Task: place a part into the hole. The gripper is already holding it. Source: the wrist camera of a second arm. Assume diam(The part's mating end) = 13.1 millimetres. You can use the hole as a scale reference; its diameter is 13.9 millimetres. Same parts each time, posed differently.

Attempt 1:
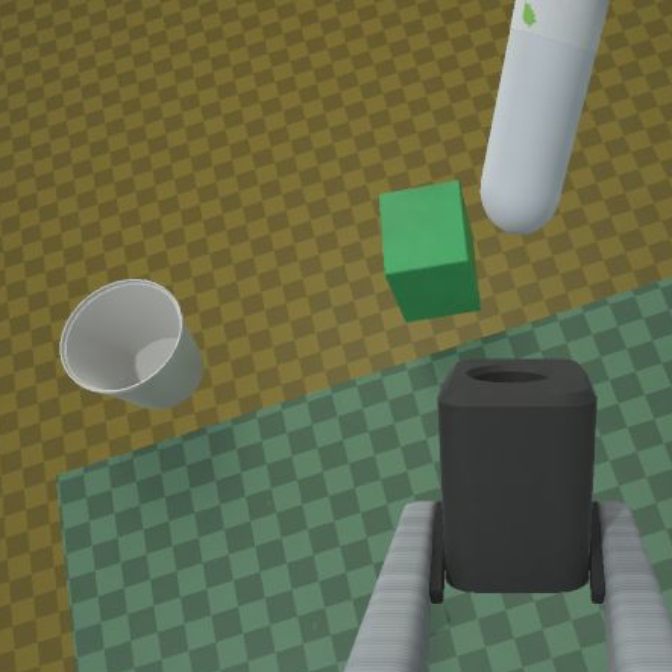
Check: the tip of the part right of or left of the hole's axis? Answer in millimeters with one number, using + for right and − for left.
0.3
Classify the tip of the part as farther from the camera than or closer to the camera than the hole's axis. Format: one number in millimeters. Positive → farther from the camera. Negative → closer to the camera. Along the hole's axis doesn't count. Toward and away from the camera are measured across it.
-0.3
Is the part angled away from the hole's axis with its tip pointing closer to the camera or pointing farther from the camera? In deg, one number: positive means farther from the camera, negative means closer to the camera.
8.1
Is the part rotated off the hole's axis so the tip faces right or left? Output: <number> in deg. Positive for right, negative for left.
-13.7
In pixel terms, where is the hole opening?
[510, 373]
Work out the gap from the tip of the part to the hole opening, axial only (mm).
23.6

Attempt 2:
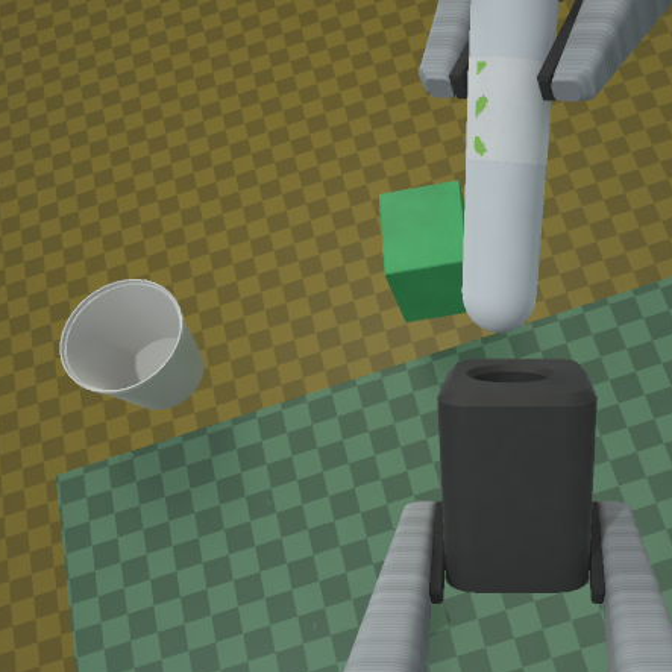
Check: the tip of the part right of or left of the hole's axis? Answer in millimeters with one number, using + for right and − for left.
-2.2
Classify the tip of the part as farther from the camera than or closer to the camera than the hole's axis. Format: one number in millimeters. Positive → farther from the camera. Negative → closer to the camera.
1.5
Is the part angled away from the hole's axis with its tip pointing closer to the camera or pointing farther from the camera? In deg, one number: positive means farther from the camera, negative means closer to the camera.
2.2
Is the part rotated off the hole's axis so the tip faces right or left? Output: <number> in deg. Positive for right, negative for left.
-3.8
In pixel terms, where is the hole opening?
[510, 373]
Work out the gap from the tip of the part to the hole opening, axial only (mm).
7.1

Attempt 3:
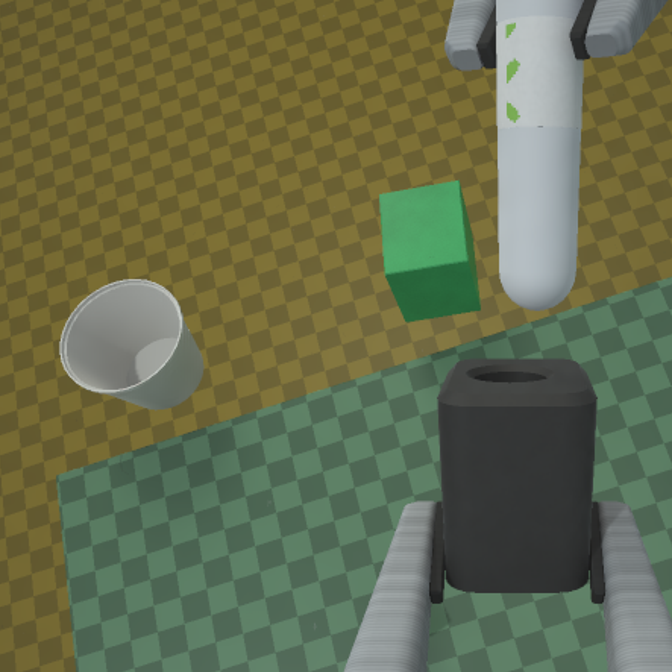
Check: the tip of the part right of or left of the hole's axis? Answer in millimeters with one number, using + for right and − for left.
4.8
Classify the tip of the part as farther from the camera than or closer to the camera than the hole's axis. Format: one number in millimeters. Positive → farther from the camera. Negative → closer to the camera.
-2.0
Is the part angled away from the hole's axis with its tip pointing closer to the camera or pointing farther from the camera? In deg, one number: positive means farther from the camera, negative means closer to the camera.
0.0
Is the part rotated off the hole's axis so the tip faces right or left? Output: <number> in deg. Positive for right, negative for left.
0.0
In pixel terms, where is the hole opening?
[510, 373]
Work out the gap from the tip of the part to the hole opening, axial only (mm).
11.3
